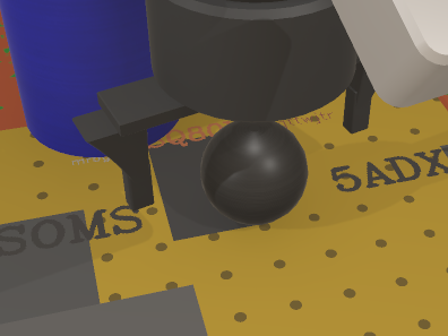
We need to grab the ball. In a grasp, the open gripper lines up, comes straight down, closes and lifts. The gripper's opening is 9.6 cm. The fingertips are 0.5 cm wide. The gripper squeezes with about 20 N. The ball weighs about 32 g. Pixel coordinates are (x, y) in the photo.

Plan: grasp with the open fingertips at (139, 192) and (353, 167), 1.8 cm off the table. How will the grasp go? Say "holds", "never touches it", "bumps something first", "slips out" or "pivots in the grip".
holds
